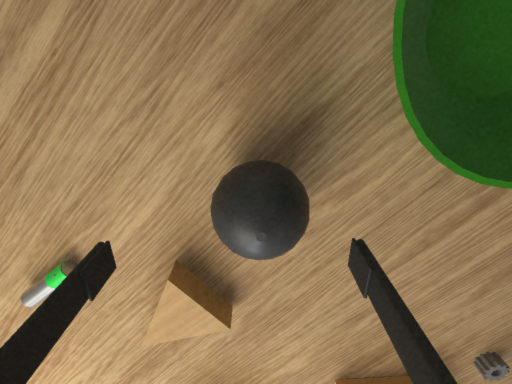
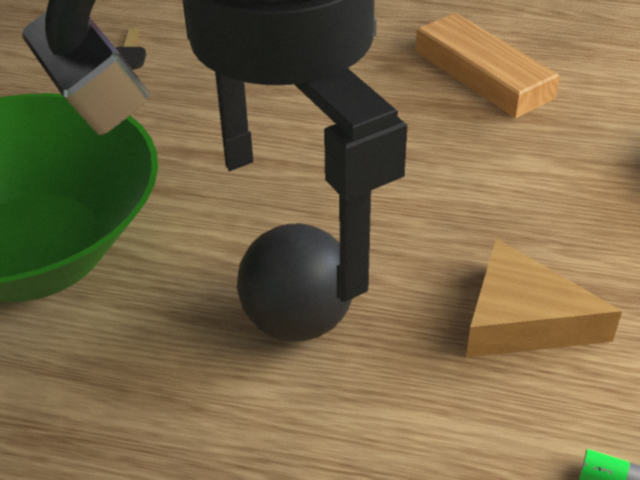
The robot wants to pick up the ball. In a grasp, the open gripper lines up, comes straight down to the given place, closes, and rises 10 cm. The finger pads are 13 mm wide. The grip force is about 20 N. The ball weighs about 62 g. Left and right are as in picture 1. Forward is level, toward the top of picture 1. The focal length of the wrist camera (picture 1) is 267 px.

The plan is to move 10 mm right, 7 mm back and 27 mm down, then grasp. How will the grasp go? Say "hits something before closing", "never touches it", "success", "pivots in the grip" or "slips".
slips
